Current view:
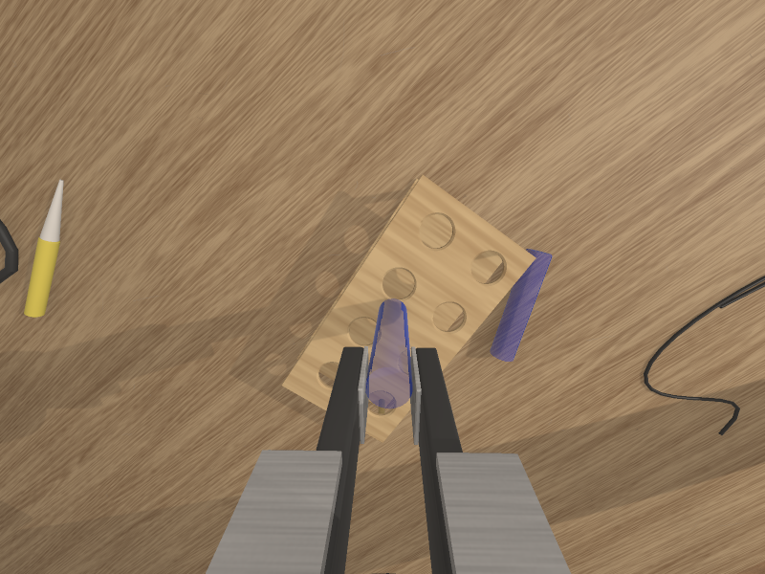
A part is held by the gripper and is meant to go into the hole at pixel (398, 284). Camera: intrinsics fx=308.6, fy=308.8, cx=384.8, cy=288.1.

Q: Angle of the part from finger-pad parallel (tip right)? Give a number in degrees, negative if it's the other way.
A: 1

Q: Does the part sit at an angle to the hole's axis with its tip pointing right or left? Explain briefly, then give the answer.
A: Tip at (392, 311)
50 mm back along its center line: (390, 351)
If it were straight, that would be at (393, 351)
The difference has a component of 3.1 px left
At about 2.31 px/mm, that's 3.1 / 2.31 = 1.3 mm
Its rear end leans asin(1.3 / 50) = 1° that way, so its tip points right
Answer: right

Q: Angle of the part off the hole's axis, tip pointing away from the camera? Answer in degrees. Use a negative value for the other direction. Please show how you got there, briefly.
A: If it were straight, the part would be seen about 20° from end-on
It's seen about 20° from end-on
Its rear end leans 20 - 20 = 0°
Answer: 0

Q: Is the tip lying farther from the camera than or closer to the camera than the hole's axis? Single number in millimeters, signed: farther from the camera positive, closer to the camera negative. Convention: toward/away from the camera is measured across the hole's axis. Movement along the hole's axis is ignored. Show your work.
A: Tip at (392, 311), hole at (398, 284)
Gap along the axis ≈ 1.6 mm
Pushed straight in, it lands at (392, 310)
Its miss has a component of 25.2 px farther from the camera
Scale that way ≈ 1.62 px/mm
Offset = 25.2 / 1.62 = 15.6 mm
Answer: 15.6
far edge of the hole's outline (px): (399, 300)
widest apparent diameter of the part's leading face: 25 px
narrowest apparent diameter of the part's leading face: 24 px
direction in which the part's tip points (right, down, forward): [0.04, -0.27, 0.96]
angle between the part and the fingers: 5 degrees
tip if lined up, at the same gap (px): (398, 285)
